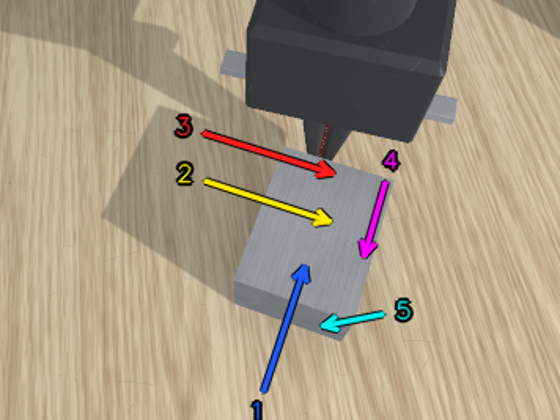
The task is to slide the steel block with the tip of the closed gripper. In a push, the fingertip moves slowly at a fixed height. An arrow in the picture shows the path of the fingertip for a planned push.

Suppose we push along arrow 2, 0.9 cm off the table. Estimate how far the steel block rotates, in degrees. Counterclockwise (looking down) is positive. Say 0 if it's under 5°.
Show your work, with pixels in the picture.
The push goes from [206, 181] to [329, 221].
In the picture, it goes mostly right.
The center of mass is at [312, 243]. Projected to the push's height, it's at [310, 251].
The push's line passes above the center of mass.
Pushing right, above the center of mass, turns it clockwise.
Answer: -36
